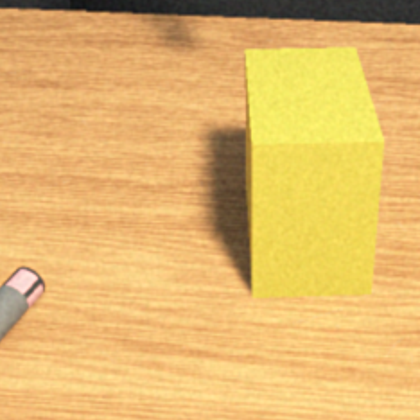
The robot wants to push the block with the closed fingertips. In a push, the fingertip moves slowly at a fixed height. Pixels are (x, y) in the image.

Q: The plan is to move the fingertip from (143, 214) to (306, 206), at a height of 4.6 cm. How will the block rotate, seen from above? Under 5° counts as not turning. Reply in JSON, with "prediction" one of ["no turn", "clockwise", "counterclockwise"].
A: {"prediction": "counterclockwise"}
